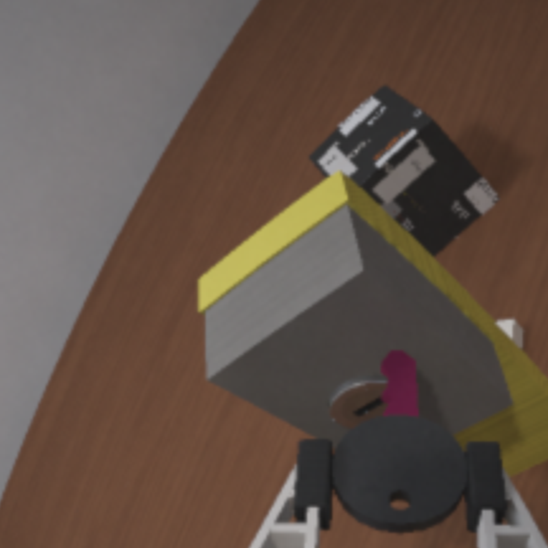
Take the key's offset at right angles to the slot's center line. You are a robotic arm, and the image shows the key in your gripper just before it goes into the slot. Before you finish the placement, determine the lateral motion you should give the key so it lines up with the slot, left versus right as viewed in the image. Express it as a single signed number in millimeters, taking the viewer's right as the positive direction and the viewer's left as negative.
-8 mm
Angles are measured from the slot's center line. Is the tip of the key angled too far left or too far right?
Too far right
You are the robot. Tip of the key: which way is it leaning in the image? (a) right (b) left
a
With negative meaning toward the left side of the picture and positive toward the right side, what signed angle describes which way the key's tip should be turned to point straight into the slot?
-9°
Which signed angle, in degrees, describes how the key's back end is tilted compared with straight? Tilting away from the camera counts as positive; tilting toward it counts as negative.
-8°
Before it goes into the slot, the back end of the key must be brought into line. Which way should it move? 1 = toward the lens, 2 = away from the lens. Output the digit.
2
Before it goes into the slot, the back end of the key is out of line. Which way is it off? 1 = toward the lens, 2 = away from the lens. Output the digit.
1
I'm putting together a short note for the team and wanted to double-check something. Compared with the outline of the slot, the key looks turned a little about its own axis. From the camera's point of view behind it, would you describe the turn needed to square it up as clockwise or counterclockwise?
Counterclockwise
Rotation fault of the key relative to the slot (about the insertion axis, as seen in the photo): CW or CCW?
CW
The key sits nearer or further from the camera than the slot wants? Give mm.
Nearer, 19 mm.
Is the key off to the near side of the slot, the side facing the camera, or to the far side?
near
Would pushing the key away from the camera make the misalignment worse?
No
